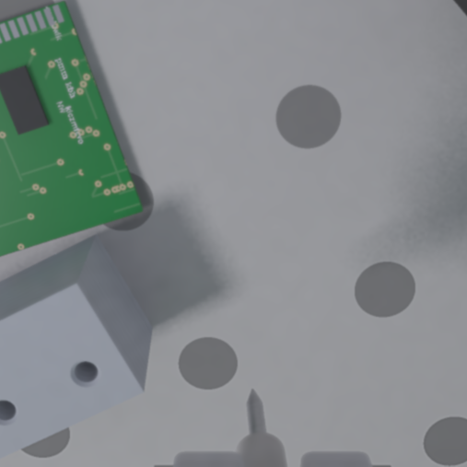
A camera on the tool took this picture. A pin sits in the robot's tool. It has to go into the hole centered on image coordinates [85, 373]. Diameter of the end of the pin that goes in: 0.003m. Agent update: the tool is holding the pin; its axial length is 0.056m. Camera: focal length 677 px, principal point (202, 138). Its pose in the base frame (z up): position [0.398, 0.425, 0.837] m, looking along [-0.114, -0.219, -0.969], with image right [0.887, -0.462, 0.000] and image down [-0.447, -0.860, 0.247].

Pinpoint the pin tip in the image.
(252, 389)
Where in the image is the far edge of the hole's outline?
(85, 384)
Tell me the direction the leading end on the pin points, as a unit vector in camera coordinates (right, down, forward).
[0.00, -0.25, 0.97]
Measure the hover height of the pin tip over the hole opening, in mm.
7 mm
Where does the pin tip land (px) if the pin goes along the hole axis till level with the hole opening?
(250, 368)
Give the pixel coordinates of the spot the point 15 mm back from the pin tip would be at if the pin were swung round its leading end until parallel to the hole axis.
(259, 443)
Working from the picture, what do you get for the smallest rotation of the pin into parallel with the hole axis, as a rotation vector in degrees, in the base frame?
[0, 0, 0]
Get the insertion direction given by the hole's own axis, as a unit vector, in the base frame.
[0.00, 0.00, -1.00]
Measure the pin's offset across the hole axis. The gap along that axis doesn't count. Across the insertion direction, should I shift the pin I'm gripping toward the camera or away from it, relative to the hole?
I should shift it away from the camera.
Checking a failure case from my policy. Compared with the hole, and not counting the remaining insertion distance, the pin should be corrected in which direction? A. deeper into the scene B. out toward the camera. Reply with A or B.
A
